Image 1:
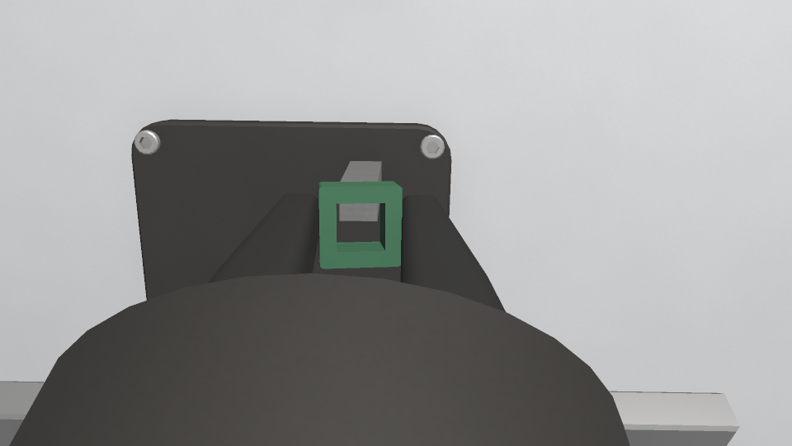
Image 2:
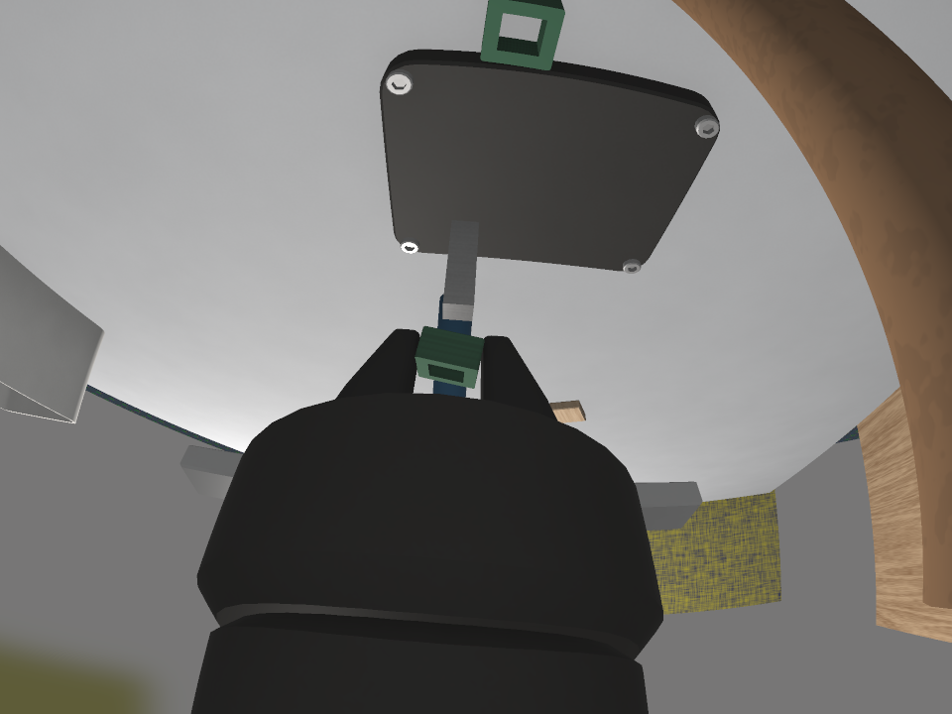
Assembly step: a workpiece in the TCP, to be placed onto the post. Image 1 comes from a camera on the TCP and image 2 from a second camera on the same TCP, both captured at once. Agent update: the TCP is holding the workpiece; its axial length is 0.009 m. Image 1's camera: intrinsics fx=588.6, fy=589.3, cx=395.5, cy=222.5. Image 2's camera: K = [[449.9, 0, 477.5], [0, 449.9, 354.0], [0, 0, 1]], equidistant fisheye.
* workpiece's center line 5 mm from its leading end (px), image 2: (449, 360)
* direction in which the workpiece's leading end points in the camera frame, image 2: [0.21, -0.91, 0.36]
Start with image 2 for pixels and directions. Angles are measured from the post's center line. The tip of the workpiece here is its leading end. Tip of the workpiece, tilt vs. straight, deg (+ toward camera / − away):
5°
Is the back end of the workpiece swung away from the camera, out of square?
Yes
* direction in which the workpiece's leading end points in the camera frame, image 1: [-0.15, -0.18, 0.97]
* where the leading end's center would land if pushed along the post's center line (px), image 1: (360, 207)
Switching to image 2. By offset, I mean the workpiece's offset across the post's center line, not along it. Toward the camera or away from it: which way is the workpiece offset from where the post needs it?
Toward
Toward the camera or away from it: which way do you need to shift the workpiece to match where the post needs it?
Away
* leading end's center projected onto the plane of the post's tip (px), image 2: (456, 310)
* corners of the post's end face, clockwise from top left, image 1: (339, 183), (377, 184), (377, 221), (339, 220)
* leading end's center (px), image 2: (453, 343)
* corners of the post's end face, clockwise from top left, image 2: (442, 303), (474, 305), (472, 321), (442, 319)
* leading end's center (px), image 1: (357, 219)
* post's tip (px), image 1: (358, 202)
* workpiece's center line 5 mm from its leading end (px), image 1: (359, 224)
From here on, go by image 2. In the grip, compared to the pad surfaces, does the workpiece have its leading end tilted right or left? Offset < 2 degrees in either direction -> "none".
right
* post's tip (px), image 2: (457, 312)
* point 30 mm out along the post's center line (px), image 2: (450, 413)
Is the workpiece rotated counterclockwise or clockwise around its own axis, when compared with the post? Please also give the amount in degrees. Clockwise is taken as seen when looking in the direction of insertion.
0 degrees
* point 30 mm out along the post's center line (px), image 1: (346, 242)
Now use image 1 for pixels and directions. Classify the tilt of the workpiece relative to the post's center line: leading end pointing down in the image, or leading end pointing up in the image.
down
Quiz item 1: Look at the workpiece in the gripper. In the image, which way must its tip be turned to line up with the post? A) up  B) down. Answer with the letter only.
A
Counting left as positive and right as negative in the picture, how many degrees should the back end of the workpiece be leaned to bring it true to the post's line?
9°
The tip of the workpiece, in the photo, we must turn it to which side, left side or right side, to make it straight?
right
